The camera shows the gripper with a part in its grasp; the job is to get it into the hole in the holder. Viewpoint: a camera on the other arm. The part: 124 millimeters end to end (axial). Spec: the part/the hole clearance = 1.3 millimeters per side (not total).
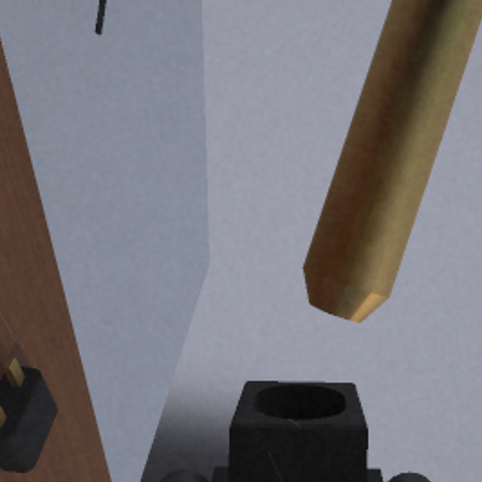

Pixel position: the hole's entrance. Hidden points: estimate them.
(300, 400)
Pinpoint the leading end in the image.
(334, 312)
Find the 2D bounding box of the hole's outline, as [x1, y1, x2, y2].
[253, 384, 346, 419]
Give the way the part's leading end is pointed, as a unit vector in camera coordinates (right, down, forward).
[-0.32, 0.95, -0.02]
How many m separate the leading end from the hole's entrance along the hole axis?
0.0127 m
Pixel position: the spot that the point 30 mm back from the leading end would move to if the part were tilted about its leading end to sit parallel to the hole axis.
(342, 67)
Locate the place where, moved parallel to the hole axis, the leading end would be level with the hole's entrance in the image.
(331, 413)
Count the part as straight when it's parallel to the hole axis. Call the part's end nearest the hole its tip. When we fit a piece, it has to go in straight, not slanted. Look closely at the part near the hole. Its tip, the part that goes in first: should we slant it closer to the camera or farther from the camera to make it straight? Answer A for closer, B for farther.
B
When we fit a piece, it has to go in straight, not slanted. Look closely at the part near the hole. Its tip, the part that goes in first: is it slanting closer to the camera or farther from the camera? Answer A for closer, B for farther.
A
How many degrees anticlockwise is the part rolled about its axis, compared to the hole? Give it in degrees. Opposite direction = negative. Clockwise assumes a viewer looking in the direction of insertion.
+24
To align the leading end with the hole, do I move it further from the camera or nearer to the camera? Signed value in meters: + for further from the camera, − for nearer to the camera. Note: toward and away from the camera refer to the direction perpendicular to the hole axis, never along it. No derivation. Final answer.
+0.0054
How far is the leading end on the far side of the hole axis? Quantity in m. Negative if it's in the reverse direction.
-0.0054
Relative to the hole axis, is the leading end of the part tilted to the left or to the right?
left
